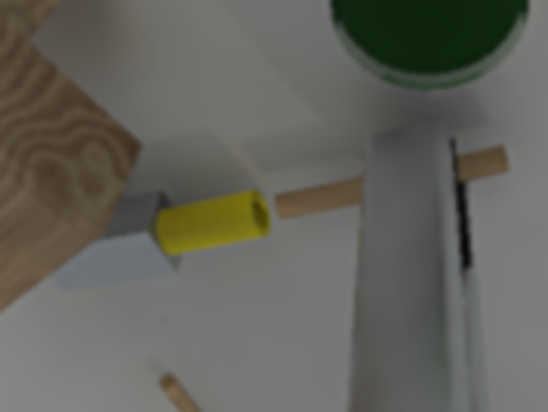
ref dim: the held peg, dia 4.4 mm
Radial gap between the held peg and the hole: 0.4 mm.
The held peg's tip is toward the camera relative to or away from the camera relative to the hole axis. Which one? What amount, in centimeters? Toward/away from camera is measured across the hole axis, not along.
0.0 cm

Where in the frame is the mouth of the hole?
(260, 212)

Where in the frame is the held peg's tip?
(279, 206)

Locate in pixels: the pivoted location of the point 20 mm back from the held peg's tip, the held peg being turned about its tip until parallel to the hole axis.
(392, 181)

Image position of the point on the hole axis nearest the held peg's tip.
(279, 208)

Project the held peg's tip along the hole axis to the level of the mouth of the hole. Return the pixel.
(260, 210)
